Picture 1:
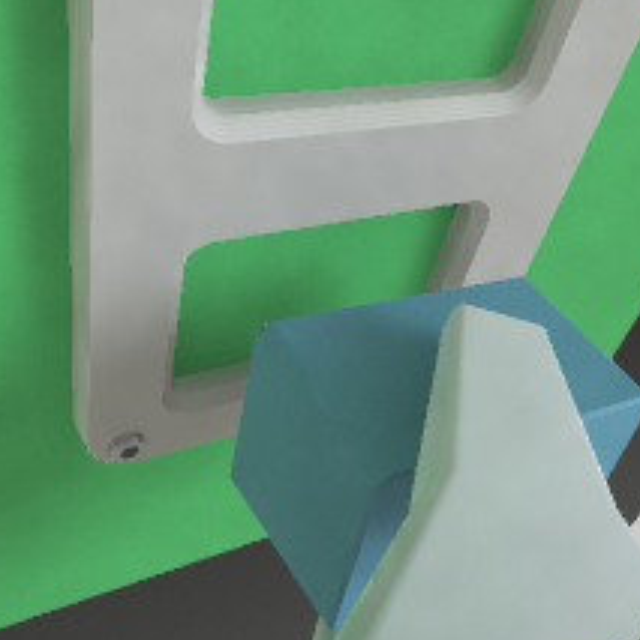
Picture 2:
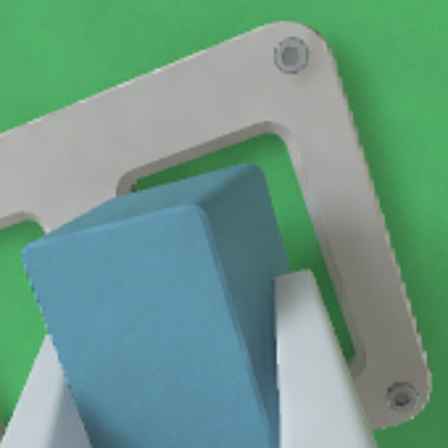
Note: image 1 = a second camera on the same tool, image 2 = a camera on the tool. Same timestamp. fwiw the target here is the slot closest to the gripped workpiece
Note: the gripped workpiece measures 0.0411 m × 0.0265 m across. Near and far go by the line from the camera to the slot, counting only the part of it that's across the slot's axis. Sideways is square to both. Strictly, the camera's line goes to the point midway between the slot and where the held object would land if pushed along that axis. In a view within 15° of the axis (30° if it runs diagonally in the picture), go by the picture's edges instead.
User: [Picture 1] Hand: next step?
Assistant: Tilt the gripped workpiece's tail end 5.3° to the left and 4.9° further from the camera, pivoting on its leading end. Twist it 3.7° anticlockwise, as seen from its tail end. Shift the gripped workpiece 0.09 cm to the left and 0.13 cm further from the camera. Then slide it straight in.
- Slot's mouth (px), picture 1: [329, 308]
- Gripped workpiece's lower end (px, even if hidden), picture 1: [381, 375]
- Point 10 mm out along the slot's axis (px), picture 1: [363, 360]
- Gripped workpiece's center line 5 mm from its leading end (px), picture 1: [402, 399]
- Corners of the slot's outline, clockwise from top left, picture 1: [192, 257], [483, 209], [428, 344], [175, 407]
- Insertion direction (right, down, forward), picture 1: [-0.50, -0.76, 0.41]
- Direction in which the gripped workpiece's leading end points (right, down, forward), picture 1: [-0.56, -0.67, 0.49]
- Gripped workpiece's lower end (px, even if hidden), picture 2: [216, 309]
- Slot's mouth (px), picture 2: [241, 278]
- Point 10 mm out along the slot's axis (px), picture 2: [230, 298]
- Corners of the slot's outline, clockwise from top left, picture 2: [121, 186], [278, 129], [359, 368], [209, 406]
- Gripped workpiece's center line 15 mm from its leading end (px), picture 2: [182, 346]
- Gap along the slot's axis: 1.42 cm
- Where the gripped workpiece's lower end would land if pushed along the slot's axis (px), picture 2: [232, 280]
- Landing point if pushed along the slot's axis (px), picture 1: [332, 300]

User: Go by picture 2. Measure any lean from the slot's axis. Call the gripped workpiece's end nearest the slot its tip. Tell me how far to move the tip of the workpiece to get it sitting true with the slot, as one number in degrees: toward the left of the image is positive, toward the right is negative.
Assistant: 6.0°

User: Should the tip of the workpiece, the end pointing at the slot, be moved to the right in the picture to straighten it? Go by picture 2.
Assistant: No
